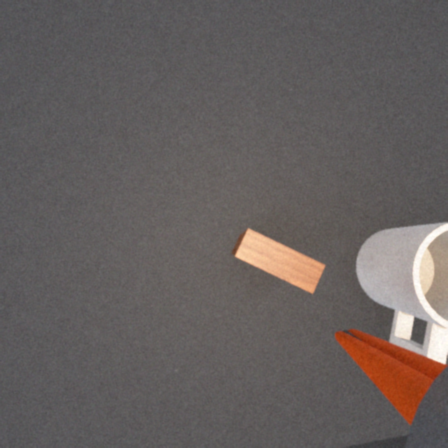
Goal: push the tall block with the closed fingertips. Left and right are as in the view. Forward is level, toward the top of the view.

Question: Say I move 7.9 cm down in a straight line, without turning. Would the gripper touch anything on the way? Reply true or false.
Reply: true
